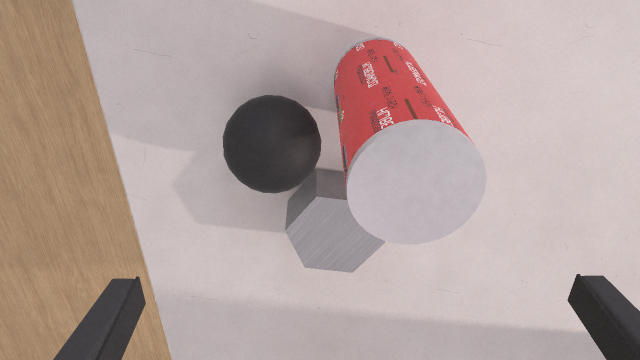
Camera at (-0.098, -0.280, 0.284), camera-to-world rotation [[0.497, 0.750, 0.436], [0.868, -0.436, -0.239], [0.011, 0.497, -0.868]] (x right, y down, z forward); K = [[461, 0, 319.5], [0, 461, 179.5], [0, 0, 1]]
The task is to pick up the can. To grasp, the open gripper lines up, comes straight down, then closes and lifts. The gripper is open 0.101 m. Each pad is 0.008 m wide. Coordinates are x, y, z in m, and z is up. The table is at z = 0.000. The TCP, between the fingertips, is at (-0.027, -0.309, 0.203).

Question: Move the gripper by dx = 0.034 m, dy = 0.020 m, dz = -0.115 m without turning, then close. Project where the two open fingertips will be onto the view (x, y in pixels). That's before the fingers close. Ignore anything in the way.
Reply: (302, 148) and (515, 147)

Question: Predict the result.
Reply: It's held firmly, and lifts cleanly.
